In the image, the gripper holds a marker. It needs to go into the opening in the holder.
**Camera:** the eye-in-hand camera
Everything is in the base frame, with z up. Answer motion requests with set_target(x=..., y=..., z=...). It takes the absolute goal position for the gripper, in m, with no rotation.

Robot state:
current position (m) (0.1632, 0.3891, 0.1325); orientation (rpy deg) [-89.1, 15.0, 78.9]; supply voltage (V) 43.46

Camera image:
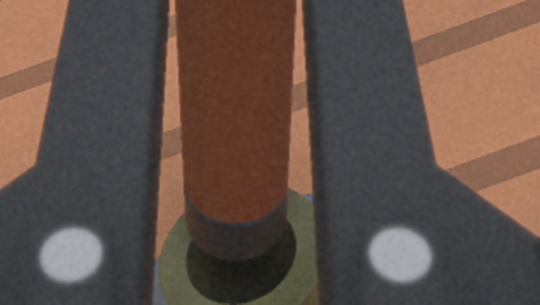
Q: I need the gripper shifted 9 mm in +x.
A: set_target(x=0.1722, y=0.3891, z=0.1325)

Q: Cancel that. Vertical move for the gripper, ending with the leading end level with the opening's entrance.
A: set_target(x=0.1632, y=0.3891, z=0.1242)

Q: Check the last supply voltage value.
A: 43.46 V
